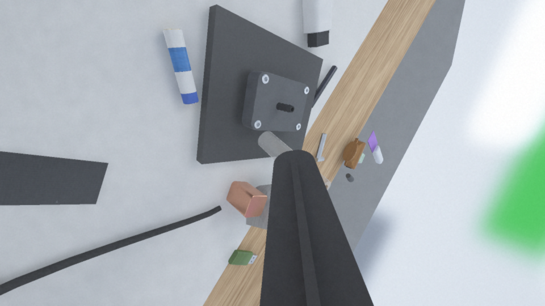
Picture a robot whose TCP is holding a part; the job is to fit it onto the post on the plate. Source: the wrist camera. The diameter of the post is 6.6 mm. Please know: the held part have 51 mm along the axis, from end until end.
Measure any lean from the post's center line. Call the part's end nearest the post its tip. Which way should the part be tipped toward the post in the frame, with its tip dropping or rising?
dropping
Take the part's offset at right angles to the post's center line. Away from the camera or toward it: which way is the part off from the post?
toward
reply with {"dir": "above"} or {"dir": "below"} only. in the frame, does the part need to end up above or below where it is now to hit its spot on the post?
{"dir": "above"}
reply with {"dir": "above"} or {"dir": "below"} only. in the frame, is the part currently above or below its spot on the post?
{"dir": "below"}
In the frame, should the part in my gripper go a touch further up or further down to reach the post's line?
up
